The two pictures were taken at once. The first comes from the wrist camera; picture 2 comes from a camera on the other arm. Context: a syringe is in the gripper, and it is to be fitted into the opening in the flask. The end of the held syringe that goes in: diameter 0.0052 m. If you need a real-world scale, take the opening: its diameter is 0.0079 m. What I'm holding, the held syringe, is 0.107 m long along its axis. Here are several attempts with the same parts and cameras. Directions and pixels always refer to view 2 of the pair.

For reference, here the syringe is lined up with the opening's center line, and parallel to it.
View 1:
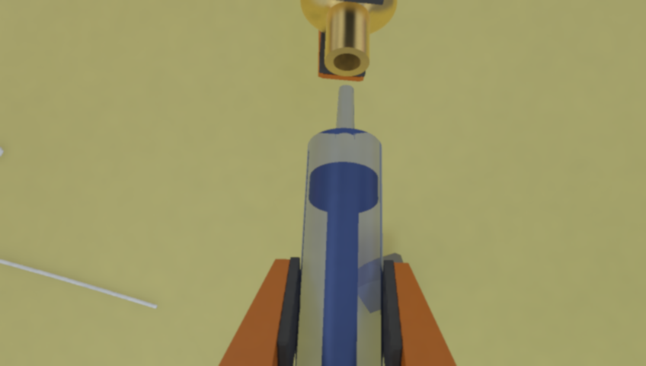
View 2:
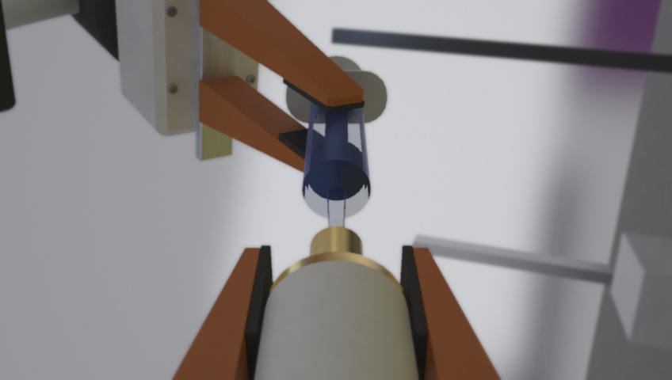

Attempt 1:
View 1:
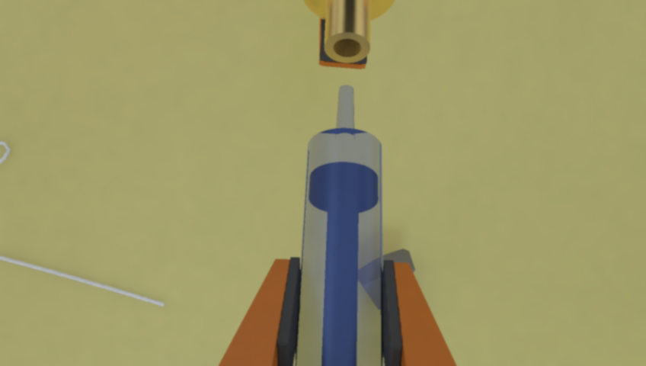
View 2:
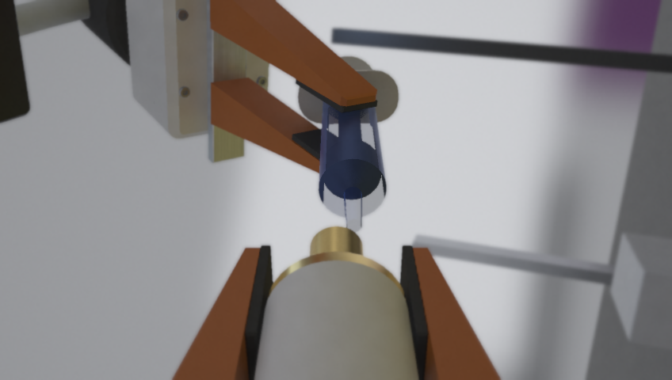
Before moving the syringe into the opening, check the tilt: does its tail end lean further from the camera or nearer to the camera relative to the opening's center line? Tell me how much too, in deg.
0 degrees

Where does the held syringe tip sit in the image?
x=354, y=225

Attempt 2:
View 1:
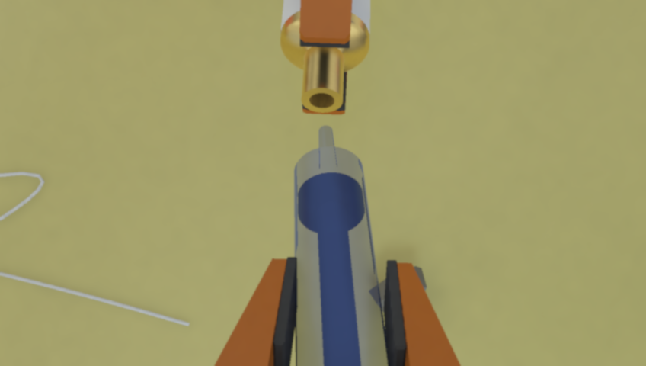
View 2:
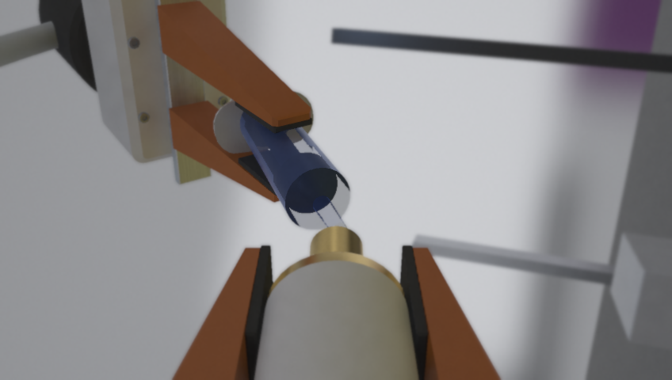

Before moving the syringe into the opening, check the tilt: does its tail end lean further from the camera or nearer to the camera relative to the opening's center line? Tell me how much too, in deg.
further, 5 degrees

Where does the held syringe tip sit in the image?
x=339, y=229
